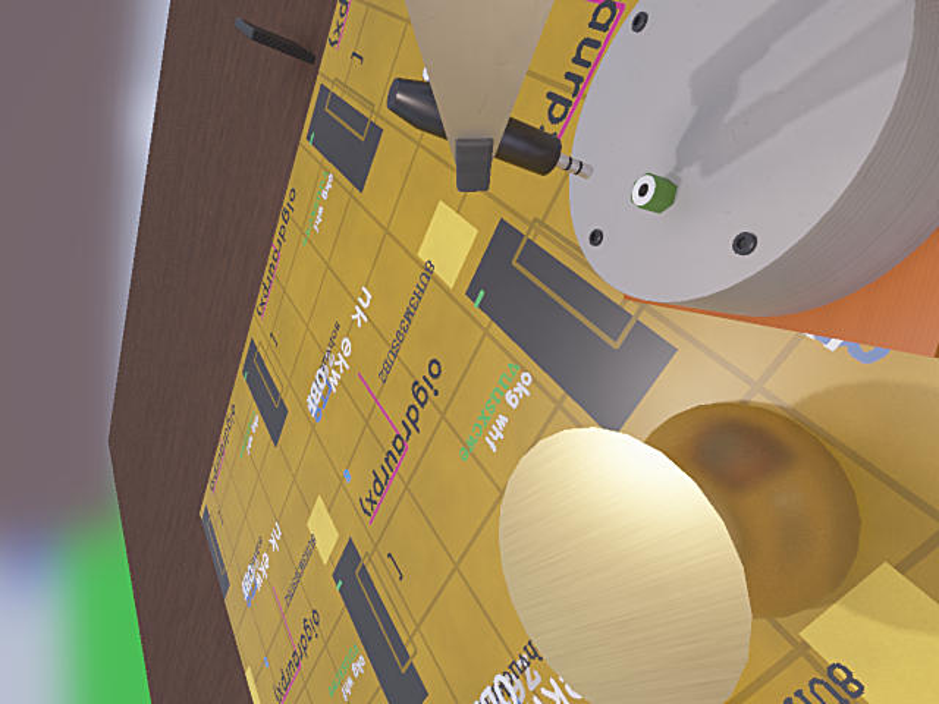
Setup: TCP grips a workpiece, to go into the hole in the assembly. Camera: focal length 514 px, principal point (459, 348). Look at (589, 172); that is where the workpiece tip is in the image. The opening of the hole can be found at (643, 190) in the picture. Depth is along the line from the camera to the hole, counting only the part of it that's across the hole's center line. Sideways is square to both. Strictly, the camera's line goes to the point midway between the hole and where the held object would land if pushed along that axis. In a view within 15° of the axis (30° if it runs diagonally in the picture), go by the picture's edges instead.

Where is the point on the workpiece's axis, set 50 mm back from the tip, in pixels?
(417, 103)

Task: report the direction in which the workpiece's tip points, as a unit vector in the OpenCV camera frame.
[0.86, 0.12, 0.50]

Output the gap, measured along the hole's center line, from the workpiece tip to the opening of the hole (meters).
0.0193 m

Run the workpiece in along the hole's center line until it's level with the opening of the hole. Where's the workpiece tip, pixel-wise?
(643, 188)

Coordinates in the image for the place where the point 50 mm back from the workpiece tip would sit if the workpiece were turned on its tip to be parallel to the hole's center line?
(411, 120)

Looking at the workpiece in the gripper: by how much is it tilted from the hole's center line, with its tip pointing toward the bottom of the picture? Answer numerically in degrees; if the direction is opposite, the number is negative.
4

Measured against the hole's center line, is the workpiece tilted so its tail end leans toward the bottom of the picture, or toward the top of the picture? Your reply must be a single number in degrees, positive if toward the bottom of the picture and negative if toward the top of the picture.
-4

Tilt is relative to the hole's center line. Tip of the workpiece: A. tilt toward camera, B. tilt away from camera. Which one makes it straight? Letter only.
A

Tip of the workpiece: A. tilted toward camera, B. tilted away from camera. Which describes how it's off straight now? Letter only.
B
